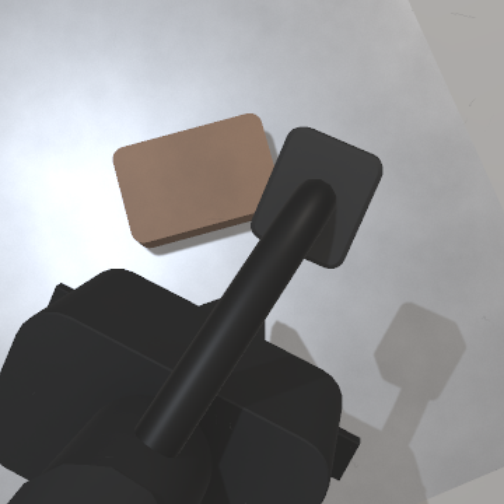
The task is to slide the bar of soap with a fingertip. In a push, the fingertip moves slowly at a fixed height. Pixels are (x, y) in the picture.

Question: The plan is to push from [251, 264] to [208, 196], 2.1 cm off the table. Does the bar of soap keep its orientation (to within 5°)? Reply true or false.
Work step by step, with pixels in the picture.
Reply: In the picture, it goes mostly up.
The center of mass is at [198, 181].
The push's line passes through the center of mass.
Pushing up, through the center of mass, slides it with almost no turn.
Answer: true
